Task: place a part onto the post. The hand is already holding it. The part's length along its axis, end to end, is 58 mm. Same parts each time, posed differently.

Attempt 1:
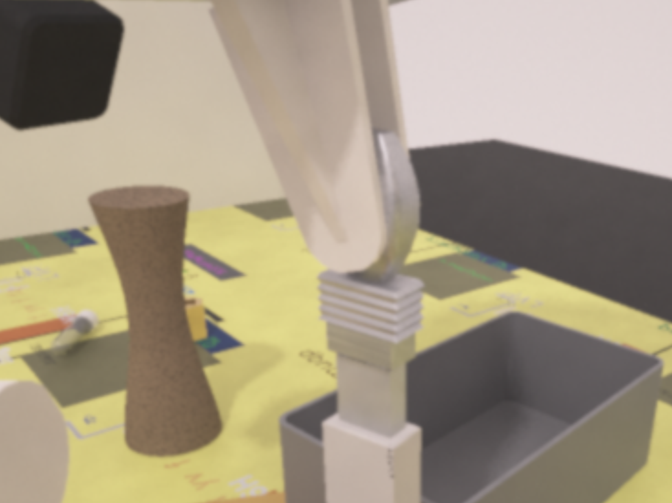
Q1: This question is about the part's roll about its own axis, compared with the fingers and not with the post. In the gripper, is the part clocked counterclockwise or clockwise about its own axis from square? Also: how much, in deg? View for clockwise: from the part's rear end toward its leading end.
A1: clockwise, 10°
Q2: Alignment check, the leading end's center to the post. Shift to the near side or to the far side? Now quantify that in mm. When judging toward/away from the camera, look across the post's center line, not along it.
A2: 0 mm
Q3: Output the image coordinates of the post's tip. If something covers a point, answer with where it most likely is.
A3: (370,357)
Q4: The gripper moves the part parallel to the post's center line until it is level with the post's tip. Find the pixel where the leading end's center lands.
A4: (371,358)

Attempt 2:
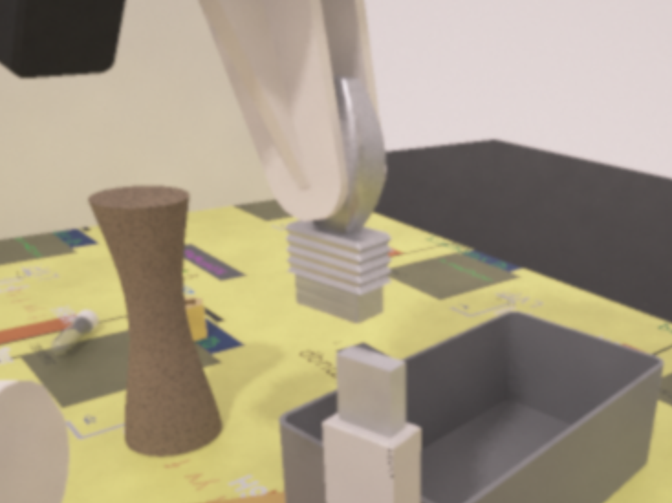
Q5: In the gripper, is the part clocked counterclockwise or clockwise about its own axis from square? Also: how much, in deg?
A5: clockwise, 7°
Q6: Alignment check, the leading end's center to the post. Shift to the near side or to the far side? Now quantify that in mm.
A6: near side, 5 mm
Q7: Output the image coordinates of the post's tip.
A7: (370,357)
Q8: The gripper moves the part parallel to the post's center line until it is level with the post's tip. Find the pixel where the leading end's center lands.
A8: (341,350)

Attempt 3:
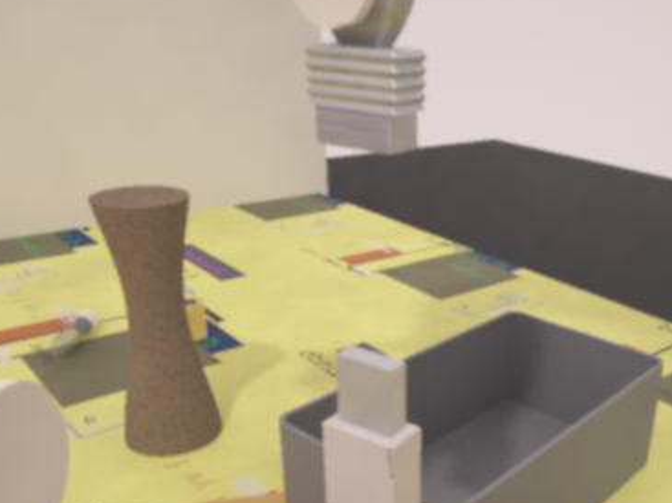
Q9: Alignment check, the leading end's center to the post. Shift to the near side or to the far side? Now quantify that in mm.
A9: 0 mm
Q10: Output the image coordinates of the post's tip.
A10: (370,357)
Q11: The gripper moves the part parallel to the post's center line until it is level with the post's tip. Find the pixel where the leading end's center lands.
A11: (370,357)
